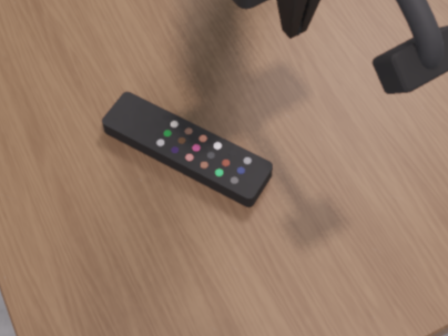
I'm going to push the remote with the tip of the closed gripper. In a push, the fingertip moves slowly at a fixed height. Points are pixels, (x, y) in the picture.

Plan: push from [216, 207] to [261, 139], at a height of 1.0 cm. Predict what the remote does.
It slides, and turns counterclockwise by about 40° (seen from above).
